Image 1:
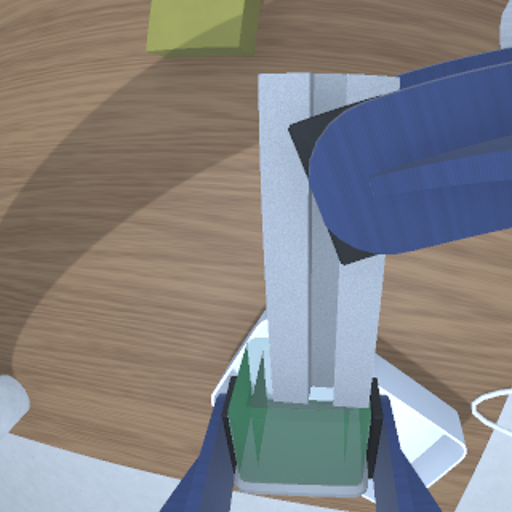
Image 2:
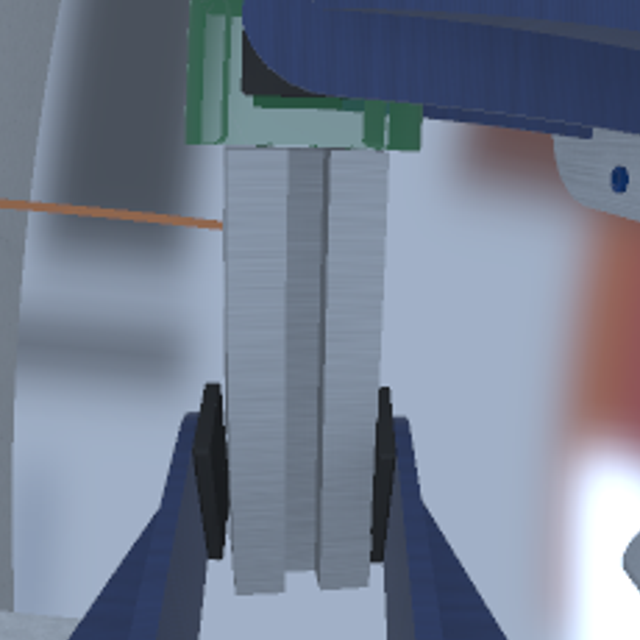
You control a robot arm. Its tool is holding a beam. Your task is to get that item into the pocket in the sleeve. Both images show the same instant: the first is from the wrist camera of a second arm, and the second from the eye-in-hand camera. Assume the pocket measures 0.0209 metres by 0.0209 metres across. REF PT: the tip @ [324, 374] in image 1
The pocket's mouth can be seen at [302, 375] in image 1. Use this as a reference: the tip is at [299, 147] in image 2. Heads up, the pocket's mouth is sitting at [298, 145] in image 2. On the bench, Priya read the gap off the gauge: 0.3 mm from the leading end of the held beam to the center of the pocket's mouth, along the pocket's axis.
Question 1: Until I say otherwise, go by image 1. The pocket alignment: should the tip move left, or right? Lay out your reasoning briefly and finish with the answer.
Tip at [324, 374], pocket at [302, 375]
Gap along the axis ≈ 0.3 mm
Pushed straight in, it lands at [324, 375]
Its miss has a component of 22.2 px right
Scale that way ≈ 4.42 px/mm
Offset = 22.2 / 4.42 = 5.0 mm
Final answer: left

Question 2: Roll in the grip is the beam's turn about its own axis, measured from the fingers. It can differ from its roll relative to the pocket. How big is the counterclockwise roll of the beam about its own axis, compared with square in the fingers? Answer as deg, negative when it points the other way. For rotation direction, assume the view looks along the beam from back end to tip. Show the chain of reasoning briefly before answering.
Across its tip, its midline runs from [280, 371] to [368, 377]
Square in the fingers, that would run from [280, 375] to [368, 373]
So it's rolled about 9° clockwise
Final answer: -9

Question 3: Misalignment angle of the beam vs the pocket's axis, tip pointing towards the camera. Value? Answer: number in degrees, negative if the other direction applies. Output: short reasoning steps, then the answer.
Tip at [324, 374]
50 mm back along its center line: [331, 145]
If it were straight, that would be at [331, 145]
The difference has a component of 0.6 px towards the camera
At about 0.82 px/mm, that's 0.6 / 0.82 = 0.7 mm
Its back end leans asin(0.7 / 50) = 1° that way, so its tip points away from the camera
Final answer: -1

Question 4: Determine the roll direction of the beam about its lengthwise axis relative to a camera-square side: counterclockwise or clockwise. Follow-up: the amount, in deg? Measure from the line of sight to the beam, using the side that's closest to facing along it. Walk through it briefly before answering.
Across its tip, its midline runs from [280, 371] to [368, 377]
Square to the camera, that would run from [280, 373] to [368, 375]
So it's rolled about 4° clockwise
Final answer: clockwise, 4°

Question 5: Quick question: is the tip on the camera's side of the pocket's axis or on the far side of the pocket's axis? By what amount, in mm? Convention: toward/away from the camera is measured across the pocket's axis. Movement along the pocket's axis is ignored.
camera's side, 0.1 mm

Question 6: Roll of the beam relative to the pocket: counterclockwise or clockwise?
clockwise

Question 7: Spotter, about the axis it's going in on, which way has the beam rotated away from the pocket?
Clockwise
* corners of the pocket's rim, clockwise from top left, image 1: [262, 347], [347, 349], [349, 408], [249, 404]
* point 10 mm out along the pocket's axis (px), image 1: [302, 338]
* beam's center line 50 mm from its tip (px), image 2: [294, 486]
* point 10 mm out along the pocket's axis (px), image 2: [295, 214]
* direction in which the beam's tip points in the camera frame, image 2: [0.03, -0.95, -0.33]
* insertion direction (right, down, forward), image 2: [0.05, -0.95, -0.32]
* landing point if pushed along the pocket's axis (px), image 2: [299, 145]

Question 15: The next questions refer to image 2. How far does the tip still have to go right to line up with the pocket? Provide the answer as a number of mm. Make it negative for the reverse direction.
-0.2

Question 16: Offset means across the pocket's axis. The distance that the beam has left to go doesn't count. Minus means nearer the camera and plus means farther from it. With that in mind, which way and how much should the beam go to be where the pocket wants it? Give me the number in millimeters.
+5.0 mm
